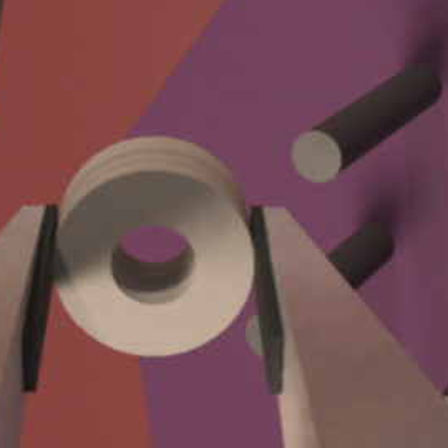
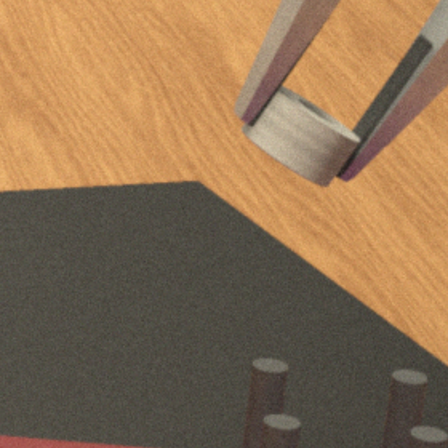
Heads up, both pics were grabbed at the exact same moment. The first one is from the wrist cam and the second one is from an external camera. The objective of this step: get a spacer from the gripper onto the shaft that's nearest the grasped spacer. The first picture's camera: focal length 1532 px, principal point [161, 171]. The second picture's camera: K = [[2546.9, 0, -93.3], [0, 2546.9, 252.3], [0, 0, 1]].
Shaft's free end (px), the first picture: [316, 156]
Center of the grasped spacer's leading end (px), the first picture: [153, 225]
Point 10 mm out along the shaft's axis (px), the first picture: [289, 175]
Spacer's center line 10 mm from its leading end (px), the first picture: [153, 256]
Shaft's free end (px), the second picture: [270, 365]
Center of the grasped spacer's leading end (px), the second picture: [284, 158]
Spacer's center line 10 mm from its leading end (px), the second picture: [309, 121]
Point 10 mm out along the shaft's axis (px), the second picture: [275, 324]
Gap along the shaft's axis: 48.4 mm
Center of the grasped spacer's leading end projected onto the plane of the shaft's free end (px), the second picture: [259, 357]
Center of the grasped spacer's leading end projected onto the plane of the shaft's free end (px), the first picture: [310, 125]

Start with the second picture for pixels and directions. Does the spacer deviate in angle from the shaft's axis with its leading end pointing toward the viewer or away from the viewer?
Toward

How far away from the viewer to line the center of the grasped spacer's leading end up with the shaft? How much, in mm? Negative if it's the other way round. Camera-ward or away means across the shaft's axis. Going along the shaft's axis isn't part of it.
-4.0

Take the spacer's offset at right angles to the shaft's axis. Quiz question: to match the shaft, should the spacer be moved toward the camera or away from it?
Toward it

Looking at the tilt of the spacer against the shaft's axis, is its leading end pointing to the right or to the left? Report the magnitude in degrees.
Left, 27°

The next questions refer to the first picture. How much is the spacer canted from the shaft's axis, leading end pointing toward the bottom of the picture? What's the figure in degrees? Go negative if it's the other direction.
-1

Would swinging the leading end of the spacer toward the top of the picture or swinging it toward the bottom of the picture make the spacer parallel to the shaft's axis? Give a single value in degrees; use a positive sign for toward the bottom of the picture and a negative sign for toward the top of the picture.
1
